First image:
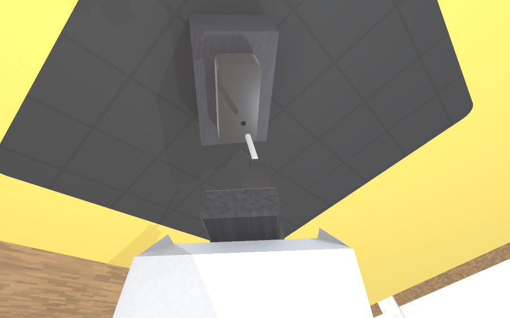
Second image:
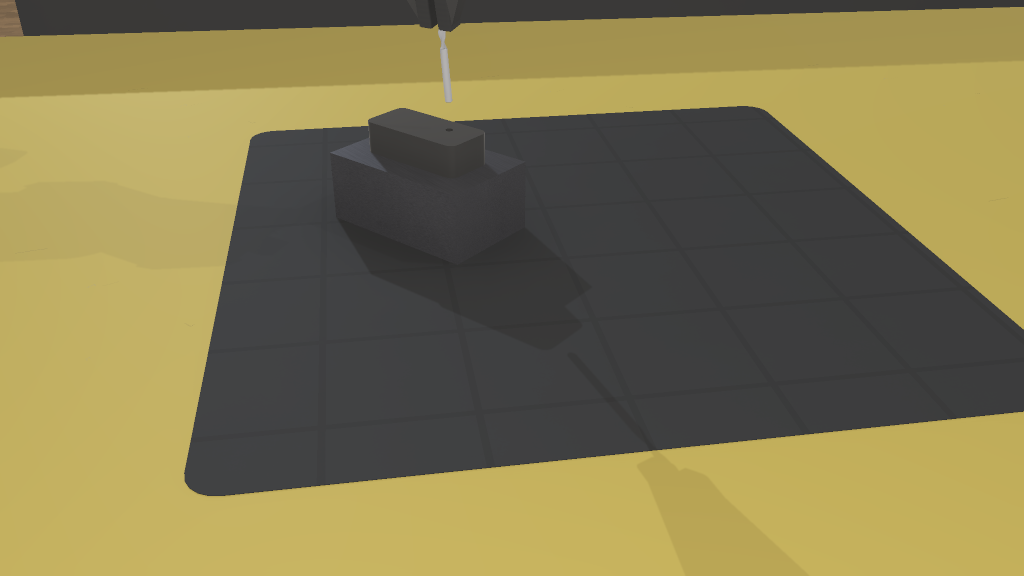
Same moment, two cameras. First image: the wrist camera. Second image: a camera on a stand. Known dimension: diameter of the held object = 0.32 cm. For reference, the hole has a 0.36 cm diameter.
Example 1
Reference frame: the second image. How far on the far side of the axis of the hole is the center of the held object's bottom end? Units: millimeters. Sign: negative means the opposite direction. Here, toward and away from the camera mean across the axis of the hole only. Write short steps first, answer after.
The second image: leading end at [448, 101], hole at [449, 129]
The first image: leading end at [247, 135], hole at [243, 123]
Let g be the gap along the axis, d the offset away from the second image's camera, and s the offset to the right in the second image
s ≈ 0.3 mm
In the second image it looks 12.1 mm out along the axis: 0.94 g + 0.35 d = 12.1
In the first image it looks 0.5 mm across the axis (right is positive): 0.89 d + 0.45 s = 0.5
Solving: g = 12.7 mm, d = 0.4 mm
Answer: 0.4

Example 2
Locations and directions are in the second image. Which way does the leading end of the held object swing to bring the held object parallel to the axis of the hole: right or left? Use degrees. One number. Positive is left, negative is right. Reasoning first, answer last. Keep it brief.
Leading end at [448, 101]
30 mm back along its center line: [441, 32]
If it were straight, that would be at [446, 33]
The difference has a component of 4.9 px left
At about 2.38 px/mm, that's 4.9 / 2.38 = 2.1 mm
Its rear end leans asin(2.1 / 30) = 4° that way, so its leading end points right
Answer: 4

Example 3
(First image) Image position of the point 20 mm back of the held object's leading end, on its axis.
[254, 155]

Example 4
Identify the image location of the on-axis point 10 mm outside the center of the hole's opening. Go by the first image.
[246, 133]

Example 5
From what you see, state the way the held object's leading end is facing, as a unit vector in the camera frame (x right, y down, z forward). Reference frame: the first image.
[-0.19, -0.60, 0.78]

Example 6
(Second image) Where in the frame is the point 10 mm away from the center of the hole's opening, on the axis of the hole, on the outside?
[448, 108]

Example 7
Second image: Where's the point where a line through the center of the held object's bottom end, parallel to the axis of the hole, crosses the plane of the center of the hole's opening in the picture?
[449, 129]

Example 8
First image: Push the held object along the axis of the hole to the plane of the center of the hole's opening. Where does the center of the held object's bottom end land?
[244, 123]
